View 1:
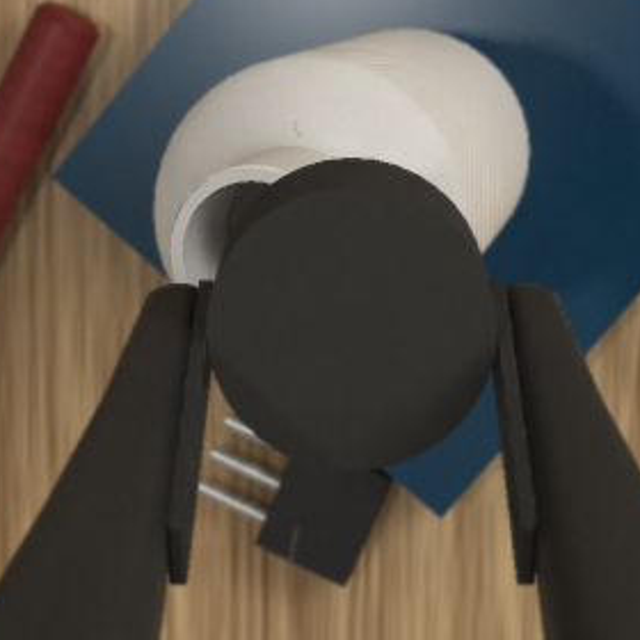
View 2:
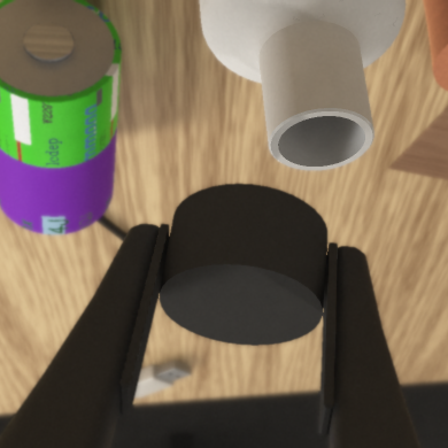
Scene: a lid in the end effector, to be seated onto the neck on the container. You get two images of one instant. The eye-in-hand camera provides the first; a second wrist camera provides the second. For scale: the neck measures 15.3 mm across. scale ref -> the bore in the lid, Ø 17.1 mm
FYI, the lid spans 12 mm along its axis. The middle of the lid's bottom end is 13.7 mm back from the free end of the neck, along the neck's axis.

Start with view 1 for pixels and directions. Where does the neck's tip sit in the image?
(252,253)
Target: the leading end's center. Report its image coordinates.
(351,288)
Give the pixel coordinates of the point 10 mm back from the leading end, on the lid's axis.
(351,322)
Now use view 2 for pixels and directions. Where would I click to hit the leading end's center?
(251,228)
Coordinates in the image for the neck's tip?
(321,142)
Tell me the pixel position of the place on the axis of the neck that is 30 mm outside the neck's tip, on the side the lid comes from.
(349,335)
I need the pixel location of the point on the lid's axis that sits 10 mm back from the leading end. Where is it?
(243,293)
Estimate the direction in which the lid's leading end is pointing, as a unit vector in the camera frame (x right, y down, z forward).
[0.05, -0.85, 0.52]
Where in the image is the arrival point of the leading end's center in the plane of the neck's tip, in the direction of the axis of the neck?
(242,144)
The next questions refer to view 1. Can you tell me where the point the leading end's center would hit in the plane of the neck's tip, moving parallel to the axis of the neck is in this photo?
(382,260)
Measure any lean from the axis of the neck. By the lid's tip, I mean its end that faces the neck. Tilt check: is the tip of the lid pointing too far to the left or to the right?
left
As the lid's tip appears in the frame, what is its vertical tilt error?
Tip tilted up
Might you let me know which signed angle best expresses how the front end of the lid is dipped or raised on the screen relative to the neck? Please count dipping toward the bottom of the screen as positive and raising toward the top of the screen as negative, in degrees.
-4°
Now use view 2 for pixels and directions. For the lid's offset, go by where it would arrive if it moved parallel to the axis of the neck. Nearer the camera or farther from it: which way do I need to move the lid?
Farther from it.
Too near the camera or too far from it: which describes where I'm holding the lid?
Too near the camera.
